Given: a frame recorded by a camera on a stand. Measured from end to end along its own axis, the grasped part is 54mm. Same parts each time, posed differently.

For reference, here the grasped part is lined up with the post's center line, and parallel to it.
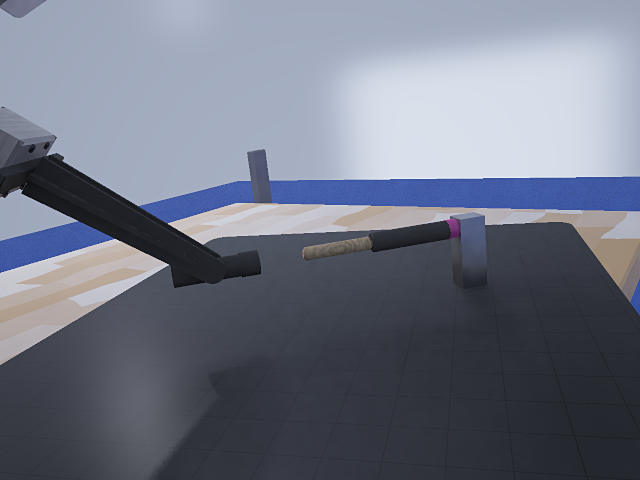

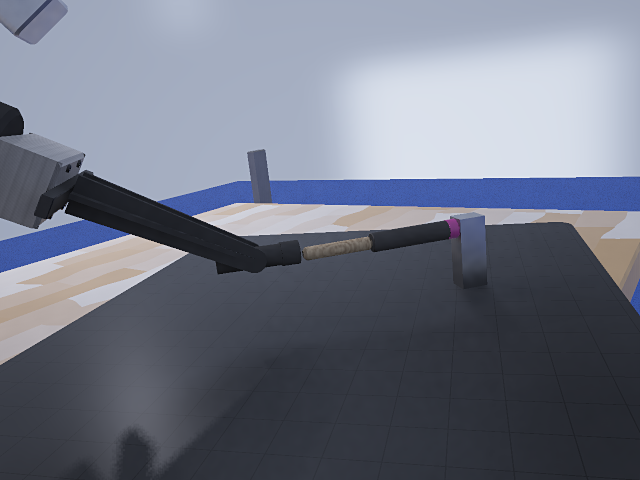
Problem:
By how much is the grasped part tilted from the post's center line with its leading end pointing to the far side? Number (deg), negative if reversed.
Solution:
0
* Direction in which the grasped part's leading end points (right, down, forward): [0.97, -0.13, 0.21]

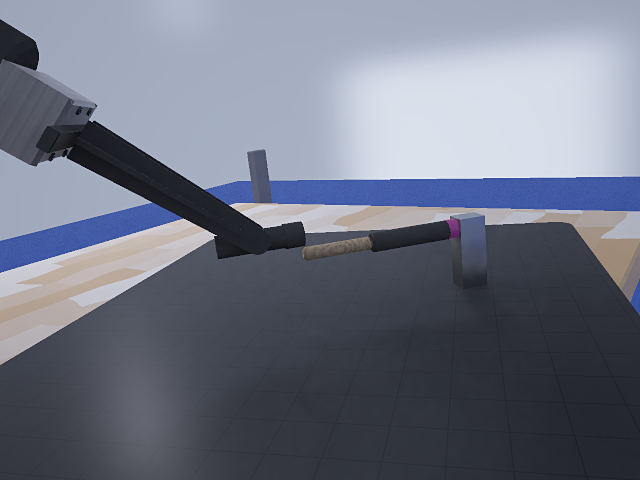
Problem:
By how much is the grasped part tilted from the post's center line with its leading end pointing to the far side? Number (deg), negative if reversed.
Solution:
0
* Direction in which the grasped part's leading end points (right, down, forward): [0.96, -0.16, 0.22]

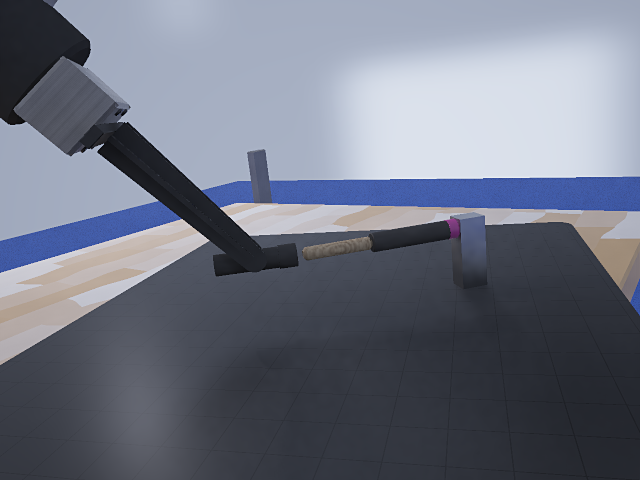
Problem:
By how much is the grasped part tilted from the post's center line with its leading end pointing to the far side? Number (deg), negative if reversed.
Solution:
-5
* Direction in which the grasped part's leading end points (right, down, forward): [0.98, -0.13, 0.13]

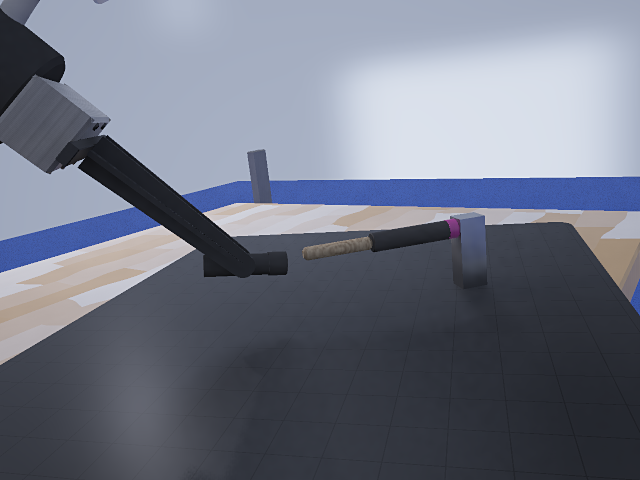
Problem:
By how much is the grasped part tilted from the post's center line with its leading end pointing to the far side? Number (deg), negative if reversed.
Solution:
2
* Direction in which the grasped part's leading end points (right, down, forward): [0.97, -0.03, 0.25]

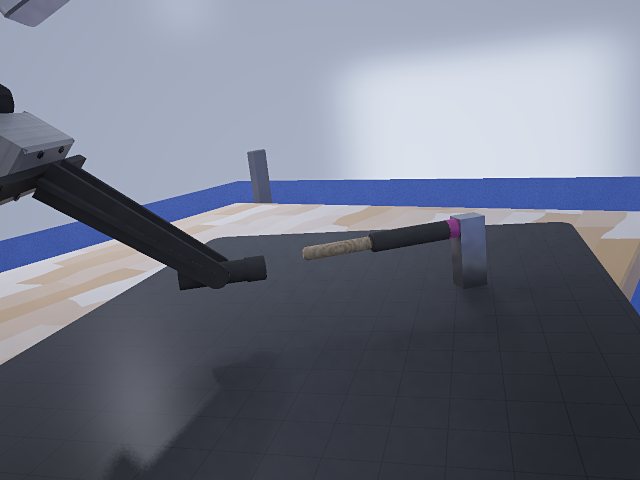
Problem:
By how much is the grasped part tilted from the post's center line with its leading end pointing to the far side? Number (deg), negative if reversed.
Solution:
0
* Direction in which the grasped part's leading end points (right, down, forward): [0.97, -0.13, 0.21]

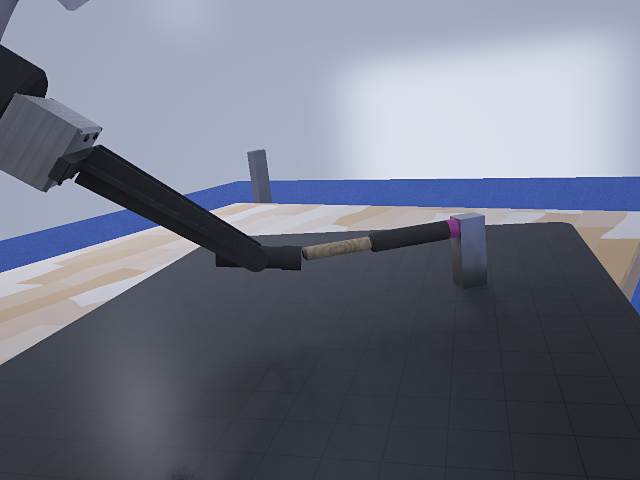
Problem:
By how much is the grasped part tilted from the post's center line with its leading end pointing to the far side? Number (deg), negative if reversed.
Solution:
-10
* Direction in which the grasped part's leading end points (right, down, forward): [1.00, 0.03, 0.04]

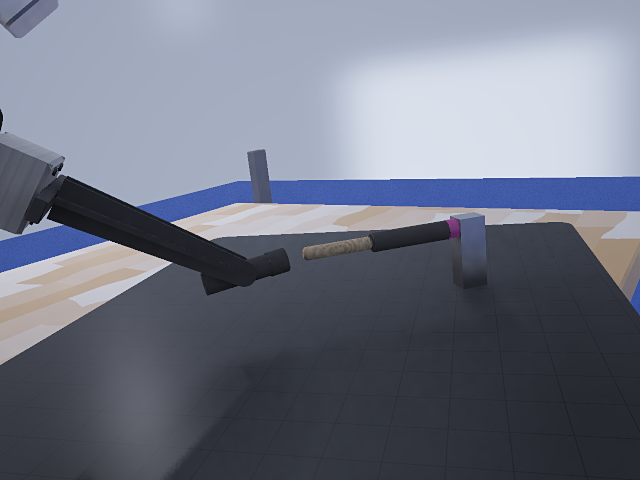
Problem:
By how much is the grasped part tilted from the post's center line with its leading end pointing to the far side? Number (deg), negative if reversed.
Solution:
5
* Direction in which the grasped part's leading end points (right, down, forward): [0.91, -0.28, 0.29]
